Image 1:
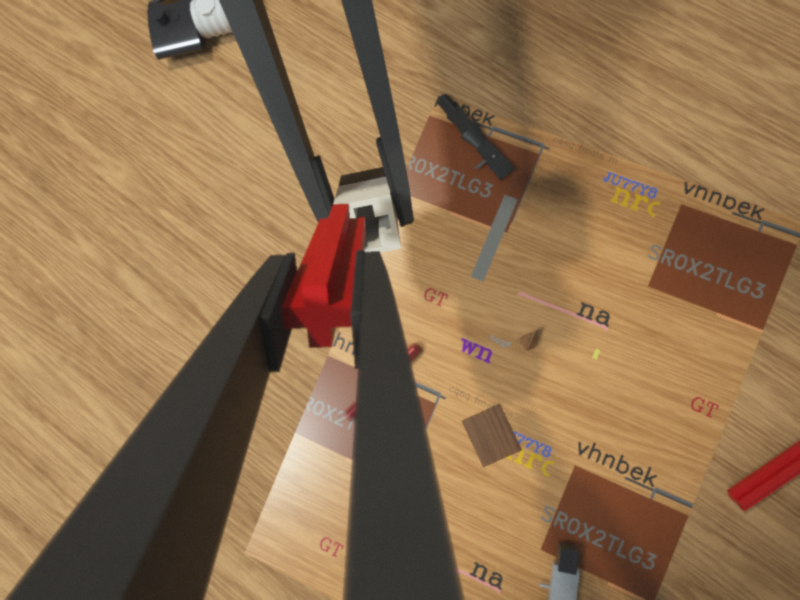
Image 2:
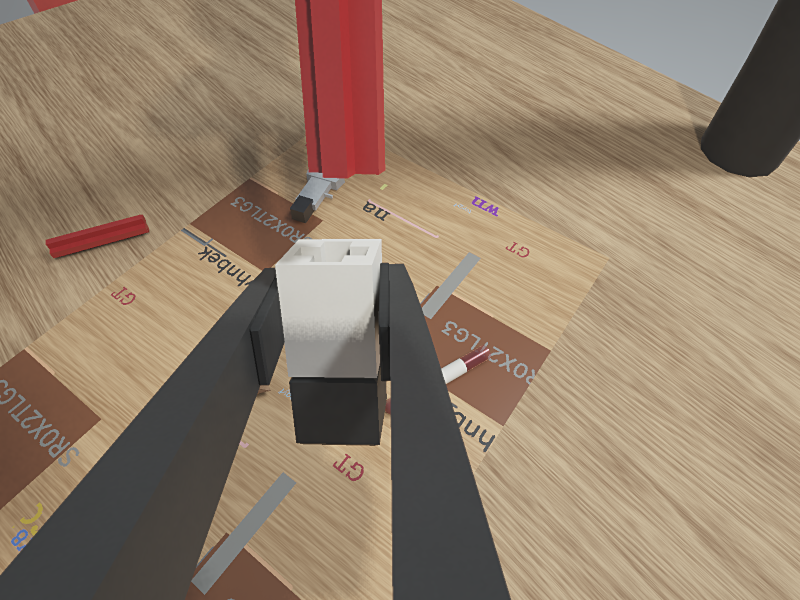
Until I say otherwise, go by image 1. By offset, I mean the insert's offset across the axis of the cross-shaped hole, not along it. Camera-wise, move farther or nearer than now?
Farther

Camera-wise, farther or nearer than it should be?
Nearer

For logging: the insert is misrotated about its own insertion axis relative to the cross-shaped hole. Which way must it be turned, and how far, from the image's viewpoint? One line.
counterclockwise 10 degrees

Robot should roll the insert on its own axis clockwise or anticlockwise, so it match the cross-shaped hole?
anticlockwise

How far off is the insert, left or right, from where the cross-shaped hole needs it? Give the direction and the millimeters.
9.8 mm left

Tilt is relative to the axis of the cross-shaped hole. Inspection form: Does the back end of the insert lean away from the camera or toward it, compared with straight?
The back end leans 2° toward the camera.

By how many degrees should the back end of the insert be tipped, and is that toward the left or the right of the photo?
2°, toward the right.
